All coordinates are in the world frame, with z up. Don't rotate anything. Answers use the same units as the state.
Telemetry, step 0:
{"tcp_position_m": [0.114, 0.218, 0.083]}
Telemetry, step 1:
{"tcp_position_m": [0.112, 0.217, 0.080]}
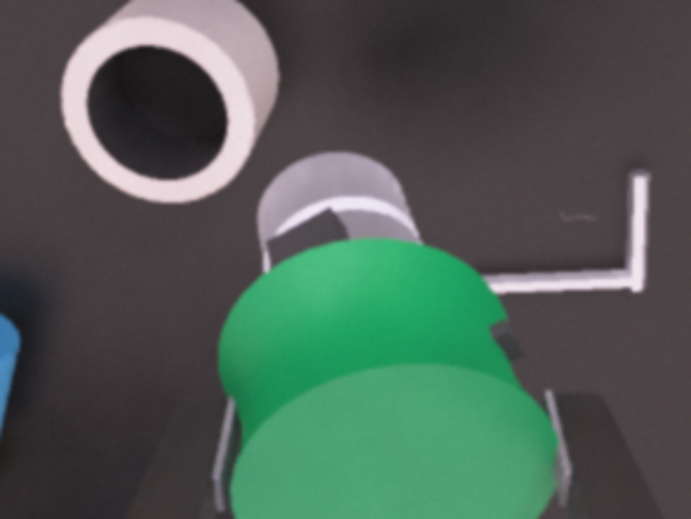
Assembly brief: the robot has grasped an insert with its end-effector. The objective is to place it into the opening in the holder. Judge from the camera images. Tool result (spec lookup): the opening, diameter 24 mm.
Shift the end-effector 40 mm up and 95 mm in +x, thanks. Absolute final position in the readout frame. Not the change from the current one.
[0.207, 0.217, 0.120]

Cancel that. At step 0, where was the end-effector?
[0.114, 0.218, 0.083]

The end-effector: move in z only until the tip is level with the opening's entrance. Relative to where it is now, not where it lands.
[0.000, 0.000, -0.015]
